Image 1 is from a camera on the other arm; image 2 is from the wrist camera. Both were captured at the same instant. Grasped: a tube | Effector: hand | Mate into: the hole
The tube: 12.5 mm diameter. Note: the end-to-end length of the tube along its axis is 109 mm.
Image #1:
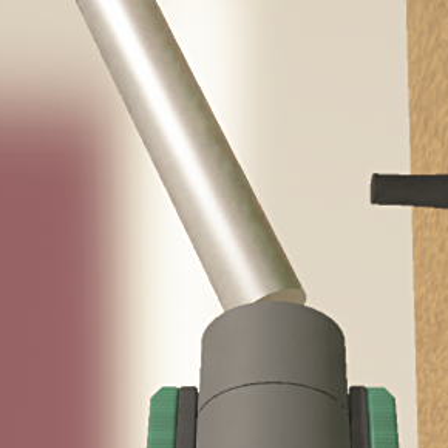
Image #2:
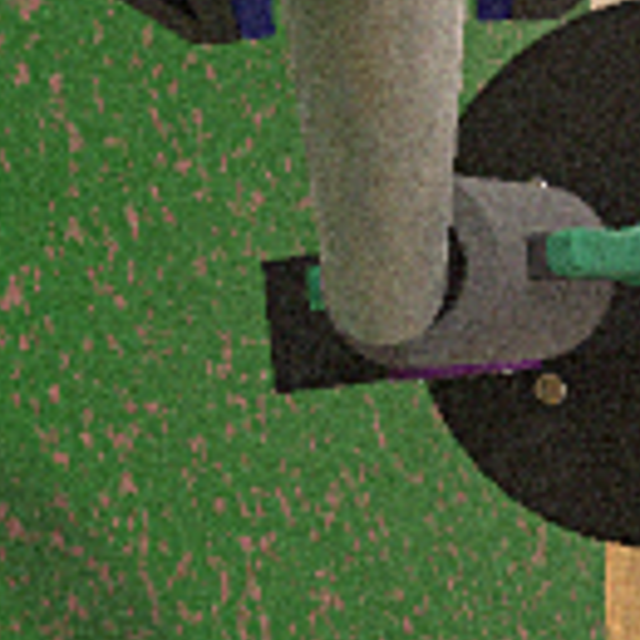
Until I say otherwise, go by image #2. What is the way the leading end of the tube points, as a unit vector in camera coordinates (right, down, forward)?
[0.11, 0.06, 0.99]
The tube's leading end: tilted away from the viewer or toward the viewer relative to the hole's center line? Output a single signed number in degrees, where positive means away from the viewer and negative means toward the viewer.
+23
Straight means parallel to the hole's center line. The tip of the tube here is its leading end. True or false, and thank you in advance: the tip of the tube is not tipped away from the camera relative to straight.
False
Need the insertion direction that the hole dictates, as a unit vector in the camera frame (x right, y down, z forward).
[0.50, -0.15, 0.86]
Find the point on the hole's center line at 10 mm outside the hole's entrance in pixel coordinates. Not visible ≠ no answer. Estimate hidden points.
(368, 269)
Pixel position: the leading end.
(385, 286)
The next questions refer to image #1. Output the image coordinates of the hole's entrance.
(273, 346)
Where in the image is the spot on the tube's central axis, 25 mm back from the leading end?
(205, 182)
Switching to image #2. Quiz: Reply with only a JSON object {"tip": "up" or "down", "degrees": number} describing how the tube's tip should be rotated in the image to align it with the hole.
{"tip": "up", "degrees": 14}
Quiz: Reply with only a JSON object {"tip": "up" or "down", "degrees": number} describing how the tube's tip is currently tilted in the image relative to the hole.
{"tip": "down", "degrees": 14}
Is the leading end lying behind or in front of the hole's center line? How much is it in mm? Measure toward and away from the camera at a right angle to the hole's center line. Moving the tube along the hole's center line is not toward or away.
In front, 0.8 mm
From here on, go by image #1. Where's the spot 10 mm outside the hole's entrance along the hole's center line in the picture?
(273, 291)
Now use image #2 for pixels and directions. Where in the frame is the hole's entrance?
(407, 270)
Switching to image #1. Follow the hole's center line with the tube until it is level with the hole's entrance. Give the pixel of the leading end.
(269, 353)
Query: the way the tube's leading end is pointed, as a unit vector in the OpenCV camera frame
[0.42, 0.87, -0.26]
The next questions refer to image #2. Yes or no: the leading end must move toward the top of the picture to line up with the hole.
Yes
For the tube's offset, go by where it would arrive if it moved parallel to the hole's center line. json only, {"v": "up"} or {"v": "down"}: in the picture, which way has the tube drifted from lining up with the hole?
{"v": "down"}
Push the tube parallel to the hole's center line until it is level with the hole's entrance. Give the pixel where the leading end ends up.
(413, 287)
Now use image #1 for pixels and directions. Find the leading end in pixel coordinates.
(269, 312)
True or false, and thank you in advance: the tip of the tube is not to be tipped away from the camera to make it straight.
True
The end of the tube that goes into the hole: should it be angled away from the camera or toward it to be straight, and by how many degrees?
Toward the camera, 11°
